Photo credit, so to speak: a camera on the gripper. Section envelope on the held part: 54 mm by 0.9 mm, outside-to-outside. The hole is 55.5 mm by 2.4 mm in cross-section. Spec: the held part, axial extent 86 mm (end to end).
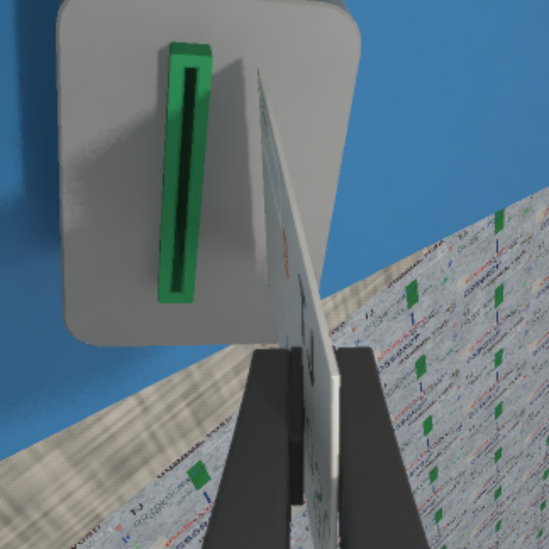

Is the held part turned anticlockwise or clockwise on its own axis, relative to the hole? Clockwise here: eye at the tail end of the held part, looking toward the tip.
anticlockwise

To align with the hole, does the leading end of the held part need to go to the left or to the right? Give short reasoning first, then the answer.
Tip at (265, 182), hole at (183, 190)
Gap along the axis ≈ 1.6 mm
Pushed straight in, it lands at (264, 178)
Its miss has a component of 82.0 px to the right
Scale that way ≈ 4.72 px/mm
Offset = 82.0 / 4.72 = 17.4 mm
Final answer: left

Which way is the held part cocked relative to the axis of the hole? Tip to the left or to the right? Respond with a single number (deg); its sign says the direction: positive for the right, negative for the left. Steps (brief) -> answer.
Tip at (265, 182)
50 mm back along its center line: (296, 339)
If it were straight, that would be at (301, 336)
The difference has a component of 4.8 px to the left
At about 6.09 px/mm, that's 4.8 / 6.09 = 0.8 mm
Its tail end leans asin(0.8 / 50) = 1° that way, so its tip points to the right
Final answer: 1

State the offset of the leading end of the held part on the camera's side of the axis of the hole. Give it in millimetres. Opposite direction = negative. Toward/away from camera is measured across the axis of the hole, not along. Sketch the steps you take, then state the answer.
Tip at (265, 182), hole at (183, 190)
Gap along the axis ≈ 1.6 mm
Pushed straight in, it lands at (264, 178)
Its miss has a component of 0.2 px nearer to the camera
Scale that way ≈ 4.0 px/mm
Offset = 0.2 / 4.0 = 0.0 mm
Final answer: 0.0

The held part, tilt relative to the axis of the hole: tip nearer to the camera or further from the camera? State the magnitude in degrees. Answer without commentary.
0°
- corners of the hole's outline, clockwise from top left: (185, 68), (197, 69), (181, 293), (171, 293)
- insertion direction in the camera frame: [-0.21, -0.53, 0.82]
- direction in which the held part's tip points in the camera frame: [-0.19, -0.54, 0.82]
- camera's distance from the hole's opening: 17.9 cm
